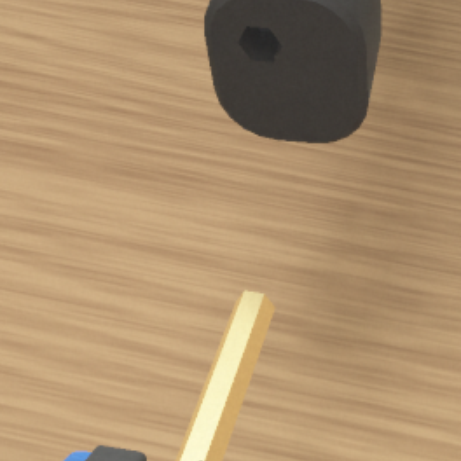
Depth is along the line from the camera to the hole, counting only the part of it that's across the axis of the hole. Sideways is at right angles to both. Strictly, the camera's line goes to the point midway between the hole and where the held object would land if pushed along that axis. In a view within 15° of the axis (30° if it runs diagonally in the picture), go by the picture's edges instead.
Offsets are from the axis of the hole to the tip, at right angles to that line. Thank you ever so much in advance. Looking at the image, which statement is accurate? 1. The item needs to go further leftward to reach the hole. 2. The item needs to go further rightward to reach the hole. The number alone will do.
1
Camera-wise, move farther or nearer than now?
Nearer
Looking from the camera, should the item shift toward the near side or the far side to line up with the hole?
Near side
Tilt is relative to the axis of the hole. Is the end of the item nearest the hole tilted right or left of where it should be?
right
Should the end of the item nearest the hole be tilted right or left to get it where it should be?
left
